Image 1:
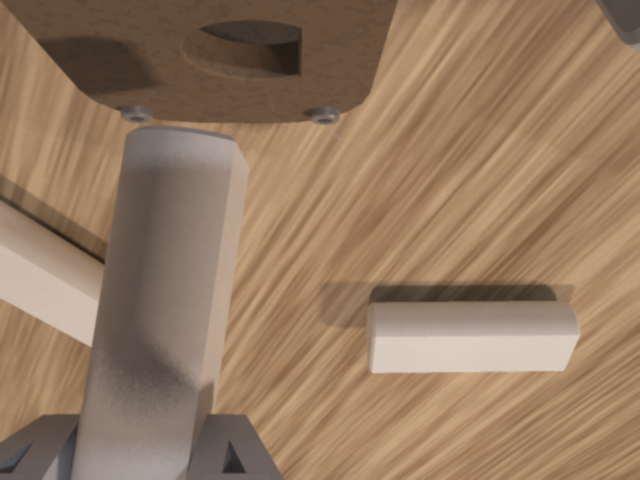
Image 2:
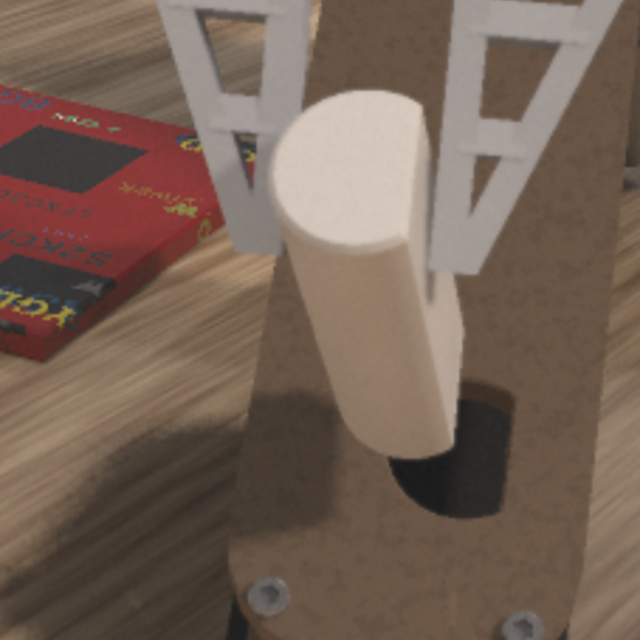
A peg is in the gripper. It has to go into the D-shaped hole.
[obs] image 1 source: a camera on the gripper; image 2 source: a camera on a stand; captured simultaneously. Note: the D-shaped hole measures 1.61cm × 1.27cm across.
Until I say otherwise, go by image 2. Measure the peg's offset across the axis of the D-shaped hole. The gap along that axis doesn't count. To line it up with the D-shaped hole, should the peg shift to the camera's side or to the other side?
the camera's side

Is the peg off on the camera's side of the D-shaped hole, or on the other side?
the other side

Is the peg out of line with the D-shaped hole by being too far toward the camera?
No

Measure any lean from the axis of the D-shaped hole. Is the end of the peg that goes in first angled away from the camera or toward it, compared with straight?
away

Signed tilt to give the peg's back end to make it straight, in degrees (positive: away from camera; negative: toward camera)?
+2°

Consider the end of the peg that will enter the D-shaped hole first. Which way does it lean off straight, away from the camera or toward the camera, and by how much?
Away from the camera, 2°

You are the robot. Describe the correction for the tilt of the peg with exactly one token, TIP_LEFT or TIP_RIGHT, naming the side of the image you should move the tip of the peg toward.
TIP_LEFT

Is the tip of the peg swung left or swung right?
It's swung right.

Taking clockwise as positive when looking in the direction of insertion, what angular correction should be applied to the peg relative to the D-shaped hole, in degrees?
2°

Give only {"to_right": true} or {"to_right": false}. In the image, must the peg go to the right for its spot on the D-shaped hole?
{"to_right": true}

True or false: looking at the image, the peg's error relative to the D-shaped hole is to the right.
False
